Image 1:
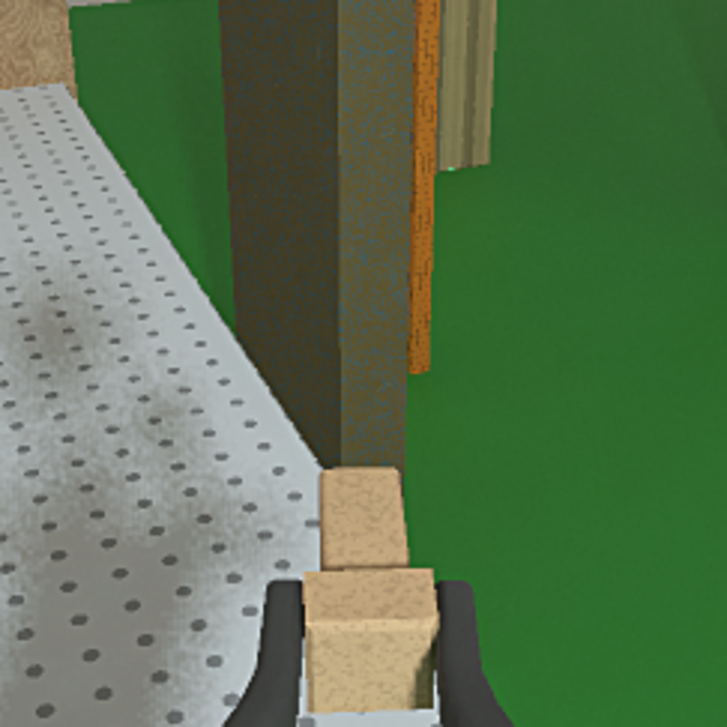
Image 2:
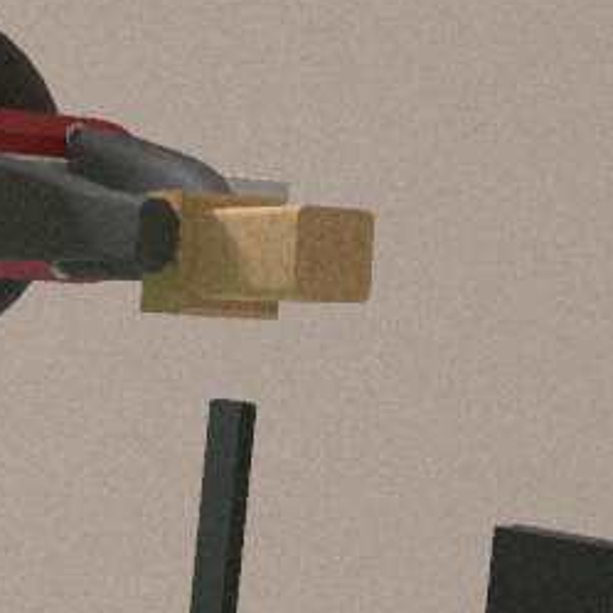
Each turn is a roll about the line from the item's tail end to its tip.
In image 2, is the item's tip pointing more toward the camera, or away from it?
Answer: Toward

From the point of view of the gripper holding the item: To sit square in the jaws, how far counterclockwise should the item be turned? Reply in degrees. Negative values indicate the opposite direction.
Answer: 0
